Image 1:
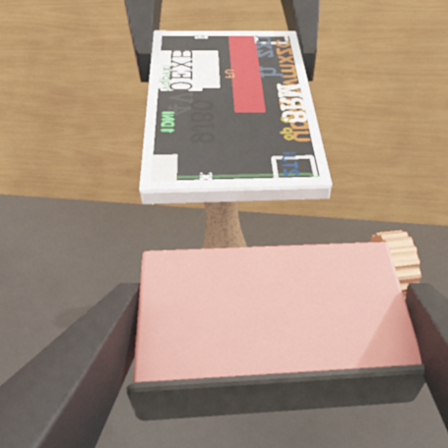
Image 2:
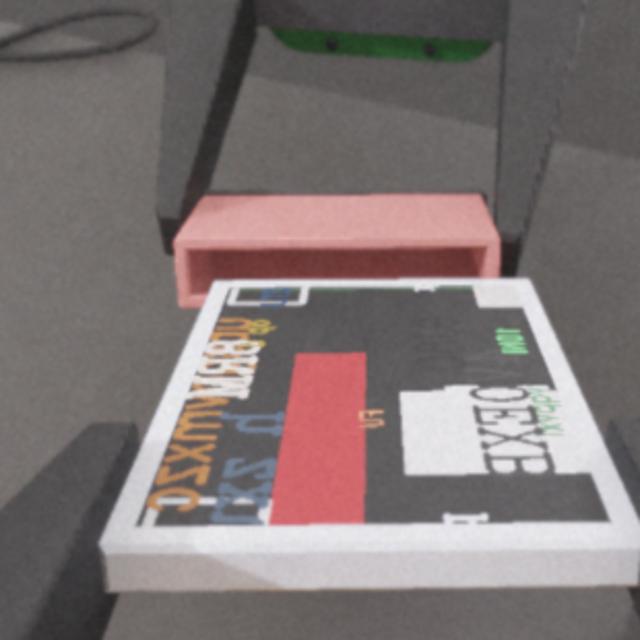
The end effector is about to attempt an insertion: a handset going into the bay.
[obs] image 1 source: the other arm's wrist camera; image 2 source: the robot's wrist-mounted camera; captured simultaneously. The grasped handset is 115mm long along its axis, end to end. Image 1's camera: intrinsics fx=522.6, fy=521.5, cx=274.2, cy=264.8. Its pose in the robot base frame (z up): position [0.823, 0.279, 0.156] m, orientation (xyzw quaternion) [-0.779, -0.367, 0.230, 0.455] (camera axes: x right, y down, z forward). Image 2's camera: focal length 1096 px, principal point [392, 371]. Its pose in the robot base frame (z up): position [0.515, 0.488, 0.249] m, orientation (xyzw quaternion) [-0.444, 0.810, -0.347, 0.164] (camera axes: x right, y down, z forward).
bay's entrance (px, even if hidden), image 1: [267, 263]
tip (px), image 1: [237, 195]
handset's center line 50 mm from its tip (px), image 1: [231, 114]
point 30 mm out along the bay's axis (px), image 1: [260, 201]
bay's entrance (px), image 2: [338, 272]
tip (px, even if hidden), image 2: [372, 294]
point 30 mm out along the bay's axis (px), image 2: [334, 310]
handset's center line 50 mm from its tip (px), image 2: [372, 378]
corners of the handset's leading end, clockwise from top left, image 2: [219, 284], [523, 282], [522, 304], [221, 306]
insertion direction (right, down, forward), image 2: [-0.02, -0.37, 0.93]
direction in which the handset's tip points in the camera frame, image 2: [-0.02, -0.37, 0.93]
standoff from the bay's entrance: 29.7 mm
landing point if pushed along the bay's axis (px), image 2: [371, 258]
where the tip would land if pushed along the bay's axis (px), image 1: [242, 257]
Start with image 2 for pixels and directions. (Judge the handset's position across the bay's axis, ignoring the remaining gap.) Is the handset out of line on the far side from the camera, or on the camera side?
On the camera side, 4.2 mm.
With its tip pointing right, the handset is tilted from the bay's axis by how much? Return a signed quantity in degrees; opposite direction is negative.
0
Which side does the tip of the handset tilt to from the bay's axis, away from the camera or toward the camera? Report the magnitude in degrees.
0°
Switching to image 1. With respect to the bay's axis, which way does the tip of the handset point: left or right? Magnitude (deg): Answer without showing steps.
0°
